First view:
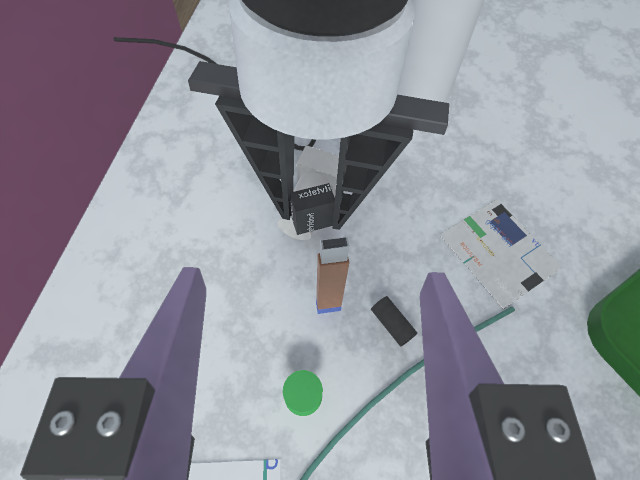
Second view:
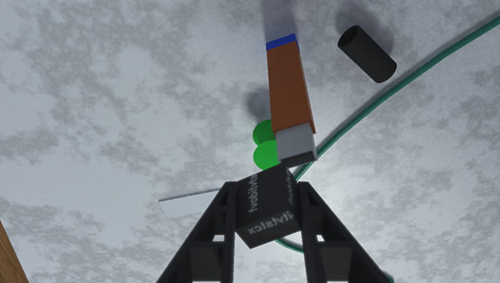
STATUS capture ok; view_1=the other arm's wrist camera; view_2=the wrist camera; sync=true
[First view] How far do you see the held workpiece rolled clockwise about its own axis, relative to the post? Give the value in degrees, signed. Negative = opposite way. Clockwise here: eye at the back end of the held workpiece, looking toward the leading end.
-9
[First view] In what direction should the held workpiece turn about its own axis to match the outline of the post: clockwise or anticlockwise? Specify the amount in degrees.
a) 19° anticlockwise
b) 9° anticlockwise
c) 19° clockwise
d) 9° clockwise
d
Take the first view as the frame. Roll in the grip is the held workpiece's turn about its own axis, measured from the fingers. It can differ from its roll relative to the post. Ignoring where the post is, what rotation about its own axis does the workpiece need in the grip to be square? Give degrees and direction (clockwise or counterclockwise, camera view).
29° clockwise
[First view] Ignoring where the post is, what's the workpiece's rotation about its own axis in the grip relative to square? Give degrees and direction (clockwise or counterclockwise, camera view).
29° counterclockwise
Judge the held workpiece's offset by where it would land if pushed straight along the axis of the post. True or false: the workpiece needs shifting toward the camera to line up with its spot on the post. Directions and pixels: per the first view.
True
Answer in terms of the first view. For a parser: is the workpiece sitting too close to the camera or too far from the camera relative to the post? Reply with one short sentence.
It is too far from the camera.
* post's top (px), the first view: (335, 243)
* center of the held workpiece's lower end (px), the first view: (312, 221)
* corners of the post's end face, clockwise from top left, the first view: (320, 239), (347, 236), (349, 246), (322, 249)
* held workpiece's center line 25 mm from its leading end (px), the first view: (312, 198)
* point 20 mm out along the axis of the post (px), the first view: (336, 227)
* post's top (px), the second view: (297, 160)
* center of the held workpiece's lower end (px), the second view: (266, 181)
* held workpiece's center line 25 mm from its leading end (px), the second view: (268, 227)
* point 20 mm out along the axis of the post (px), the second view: (302, 191)
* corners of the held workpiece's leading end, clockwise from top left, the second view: (235, 181), (283, 161), (297, 181), (250, 200)
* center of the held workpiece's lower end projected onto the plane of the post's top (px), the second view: (265, 155)
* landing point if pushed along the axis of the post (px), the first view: (312, 235)
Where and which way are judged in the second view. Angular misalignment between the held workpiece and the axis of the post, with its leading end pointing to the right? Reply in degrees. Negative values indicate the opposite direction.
0
